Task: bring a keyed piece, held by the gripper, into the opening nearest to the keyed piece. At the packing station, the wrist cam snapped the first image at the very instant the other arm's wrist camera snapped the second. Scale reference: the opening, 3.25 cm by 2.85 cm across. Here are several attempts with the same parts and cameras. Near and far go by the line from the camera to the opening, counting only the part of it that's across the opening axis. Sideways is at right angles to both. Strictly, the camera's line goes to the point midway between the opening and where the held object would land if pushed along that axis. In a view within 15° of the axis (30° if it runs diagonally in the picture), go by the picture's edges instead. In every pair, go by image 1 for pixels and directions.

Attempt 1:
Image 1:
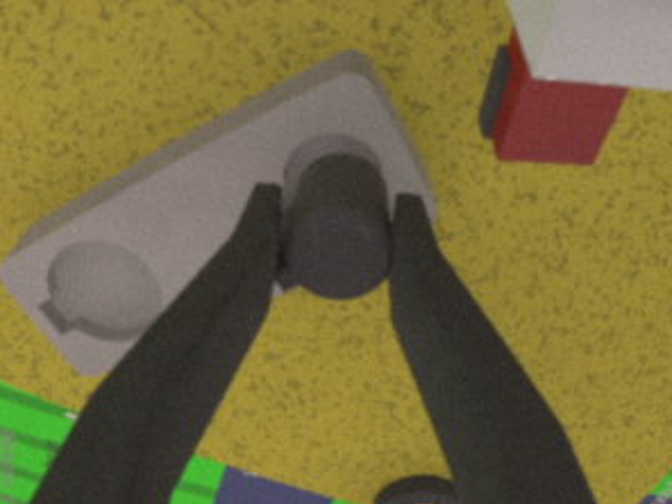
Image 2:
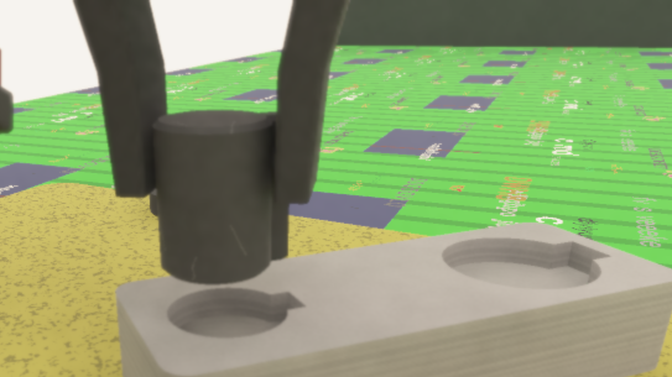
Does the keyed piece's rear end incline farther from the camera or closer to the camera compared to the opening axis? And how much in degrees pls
0 deg
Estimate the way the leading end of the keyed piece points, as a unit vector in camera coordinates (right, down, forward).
[0.04, -0.52, 0.85]

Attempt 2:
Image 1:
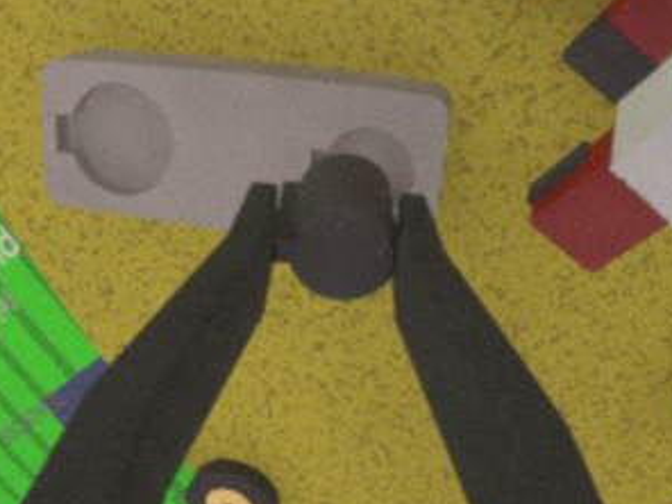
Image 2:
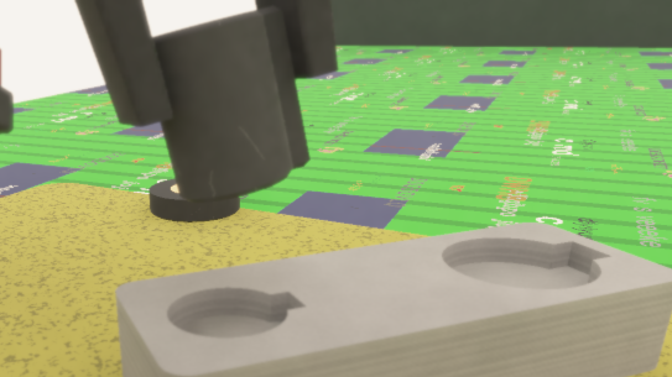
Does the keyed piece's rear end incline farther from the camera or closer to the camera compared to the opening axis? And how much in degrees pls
Farther, 2 deg
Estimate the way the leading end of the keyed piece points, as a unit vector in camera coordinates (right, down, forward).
[0.04, -0.52, 0.85]

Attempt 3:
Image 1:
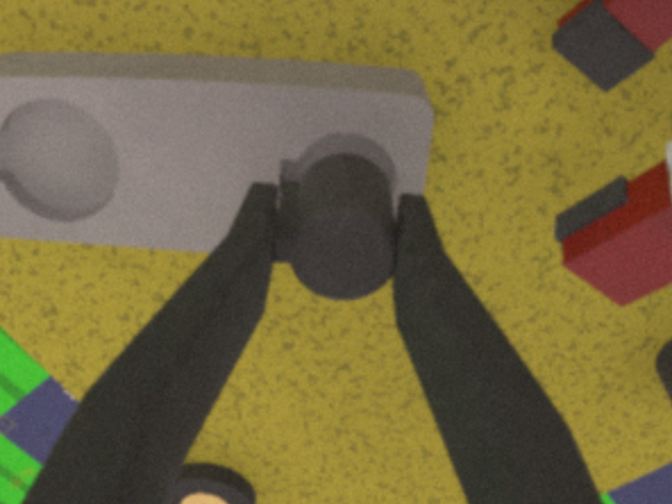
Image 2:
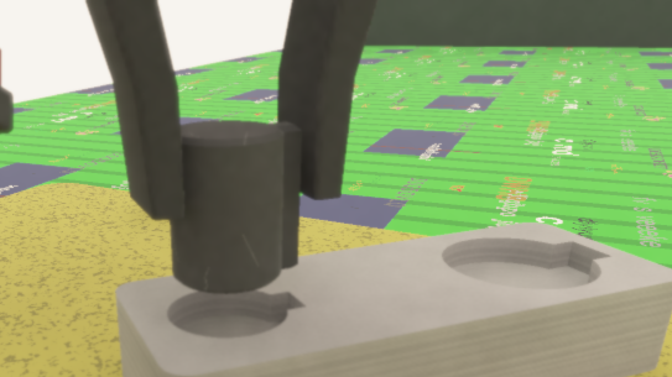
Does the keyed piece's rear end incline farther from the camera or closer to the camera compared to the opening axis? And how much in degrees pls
0 deg
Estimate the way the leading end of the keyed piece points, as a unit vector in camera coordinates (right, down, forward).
[0.04, -0.52, 0.85]

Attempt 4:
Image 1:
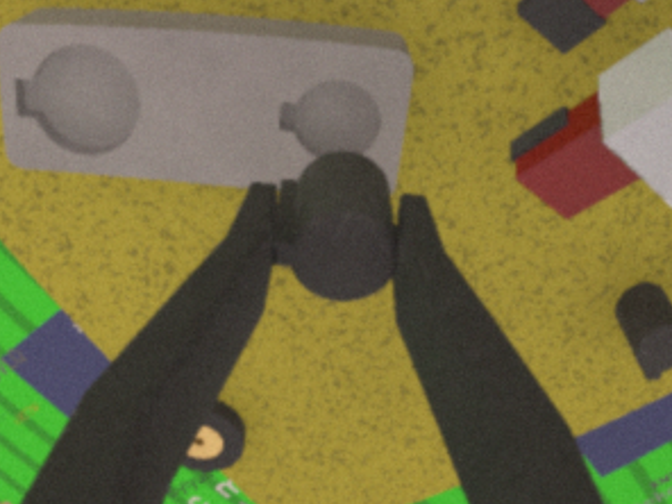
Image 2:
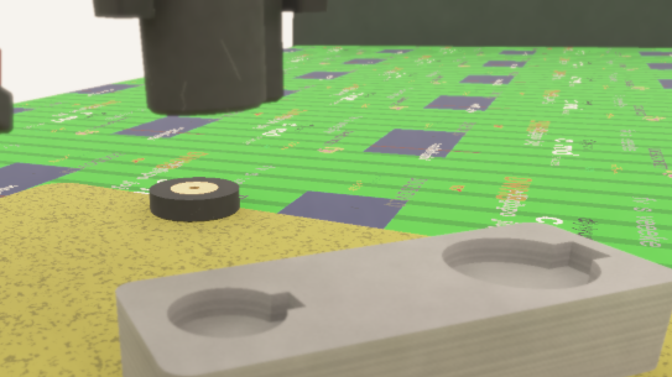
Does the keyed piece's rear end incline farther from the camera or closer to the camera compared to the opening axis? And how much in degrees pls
Farther, 3 deg
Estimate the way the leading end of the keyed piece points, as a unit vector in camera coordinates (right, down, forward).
[0.02, -0.56, 0.83]

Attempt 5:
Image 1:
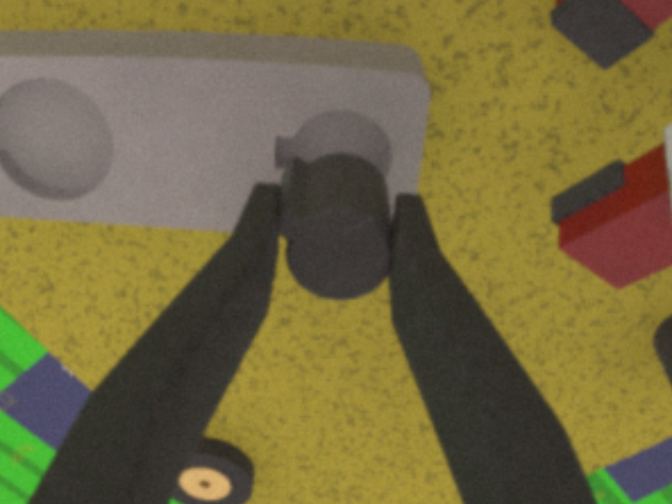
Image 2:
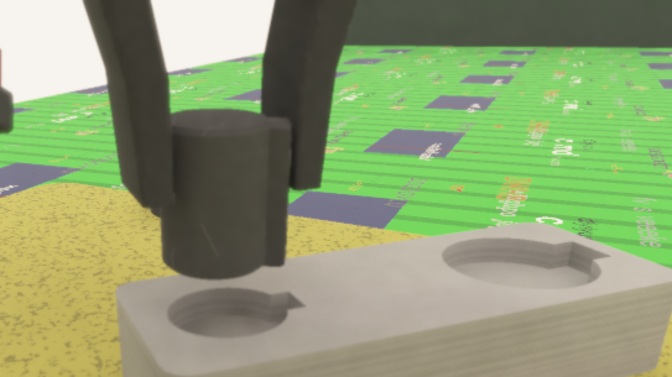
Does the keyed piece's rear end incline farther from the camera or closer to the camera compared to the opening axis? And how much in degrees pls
Closer, 3 deg
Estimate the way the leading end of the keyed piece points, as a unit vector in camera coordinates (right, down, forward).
[0.04, -0.52, 0.85]

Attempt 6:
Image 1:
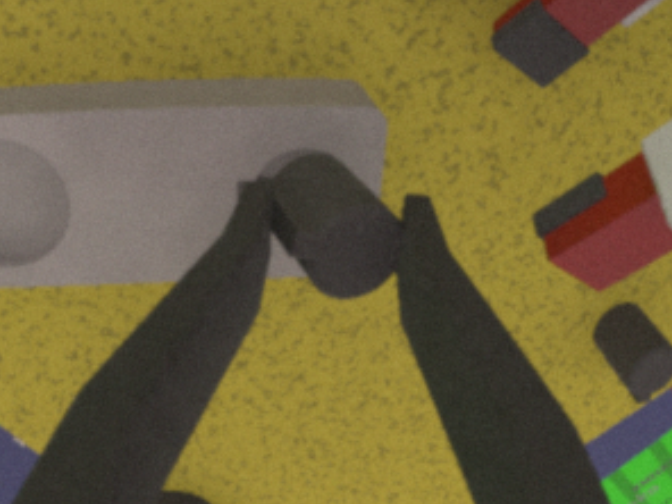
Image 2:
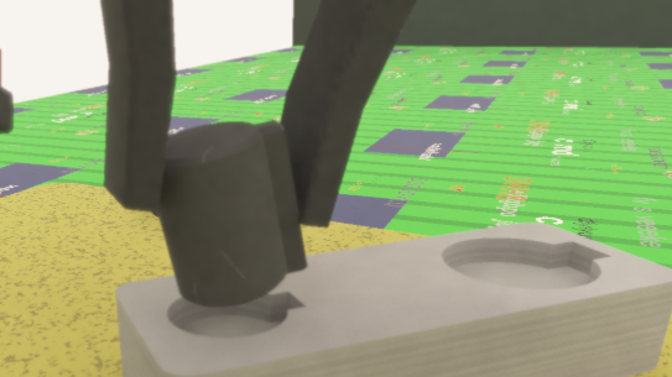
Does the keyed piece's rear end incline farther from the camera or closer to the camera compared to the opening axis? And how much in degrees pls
Farther, 4 deg
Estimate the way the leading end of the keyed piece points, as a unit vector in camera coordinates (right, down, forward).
[-0.37, -0.49, 0.79]
